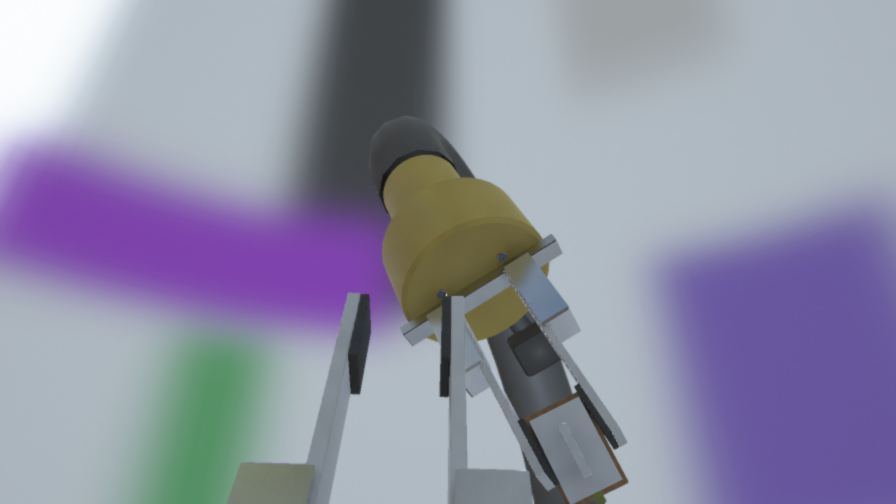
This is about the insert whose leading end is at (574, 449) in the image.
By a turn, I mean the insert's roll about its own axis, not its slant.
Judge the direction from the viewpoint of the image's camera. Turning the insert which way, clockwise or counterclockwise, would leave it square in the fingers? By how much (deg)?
counterclockwise, 4.7°
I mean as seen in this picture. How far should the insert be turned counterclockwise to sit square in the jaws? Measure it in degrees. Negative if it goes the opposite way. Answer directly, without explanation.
4.7
